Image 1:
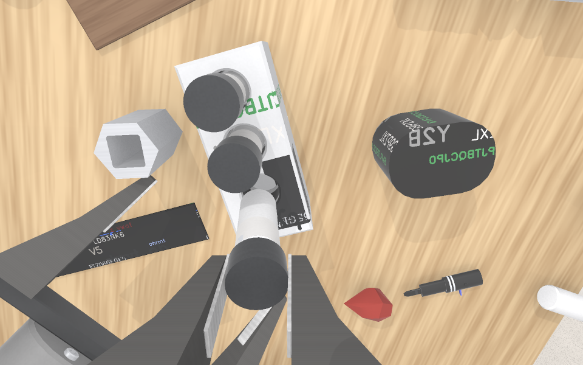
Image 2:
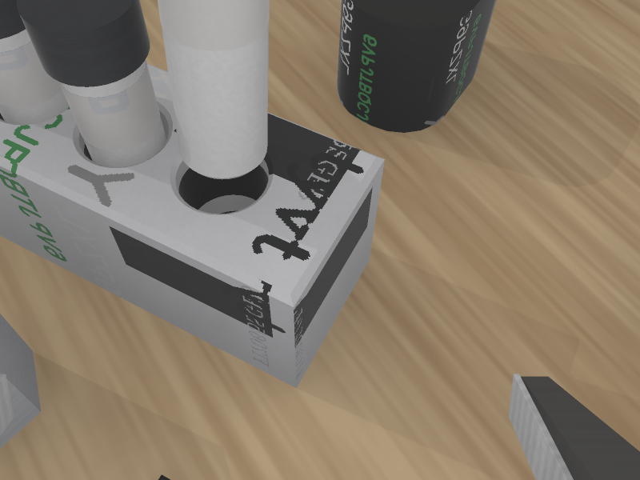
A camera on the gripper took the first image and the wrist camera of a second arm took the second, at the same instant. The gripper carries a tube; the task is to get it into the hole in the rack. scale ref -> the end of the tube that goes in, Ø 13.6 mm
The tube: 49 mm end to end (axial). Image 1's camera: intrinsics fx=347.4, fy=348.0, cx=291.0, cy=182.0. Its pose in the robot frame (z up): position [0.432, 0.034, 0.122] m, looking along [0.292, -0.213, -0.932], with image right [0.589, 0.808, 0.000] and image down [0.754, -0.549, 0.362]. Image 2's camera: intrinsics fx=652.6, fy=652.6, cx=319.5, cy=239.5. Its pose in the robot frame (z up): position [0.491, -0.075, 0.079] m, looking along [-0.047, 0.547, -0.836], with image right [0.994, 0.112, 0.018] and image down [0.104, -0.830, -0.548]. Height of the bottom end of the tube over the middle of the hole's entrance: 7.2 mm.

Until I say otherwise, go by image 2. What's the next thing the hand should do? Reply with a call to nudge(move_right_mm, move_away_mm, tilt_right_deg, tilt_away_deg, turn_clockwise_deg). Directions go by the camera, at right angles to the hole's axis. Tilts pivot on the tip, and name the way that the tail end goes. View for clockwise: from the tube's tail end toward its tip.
nudge(-0.9, 1.5, -4, -3, 0)
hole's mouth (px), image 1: [260, 192]
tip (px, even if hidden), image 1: [258, 204]
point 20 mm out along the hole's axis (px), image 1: [255, 215]
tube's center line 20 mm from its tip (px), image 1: [257, 229]
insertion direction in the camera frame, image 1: [0.00, -0.36, 0.93]
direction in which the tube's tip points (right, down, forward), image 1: [-0.08, -0.36, 0.93]
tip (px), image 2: [223, 150]
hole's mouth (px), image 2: [221, 173]
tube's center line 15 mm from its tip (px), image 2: [218, 73]
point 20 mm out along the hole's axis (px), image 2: [206, 83]
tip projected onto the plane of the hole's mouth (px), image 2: [228, 179]
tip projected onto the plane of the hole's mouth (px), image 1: [259, 196]
